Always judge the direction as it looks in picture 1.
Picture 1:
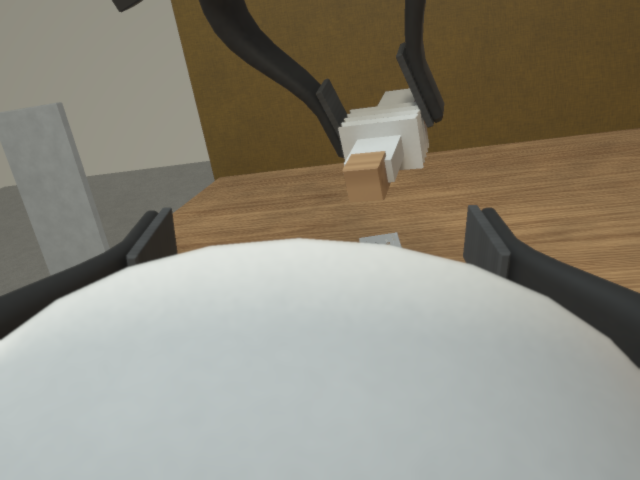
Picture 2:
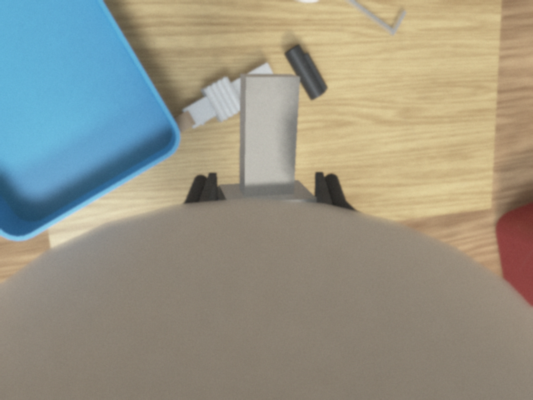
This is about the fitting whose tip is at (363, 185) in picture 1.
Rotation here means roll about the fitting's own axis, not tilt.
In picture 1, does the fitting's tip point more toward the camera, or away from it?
toward
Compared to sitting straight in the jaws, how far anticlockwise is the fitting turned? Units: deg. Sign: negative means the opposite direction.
-15
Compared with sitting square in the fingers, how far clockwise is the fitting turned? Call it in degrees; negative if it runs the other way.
15
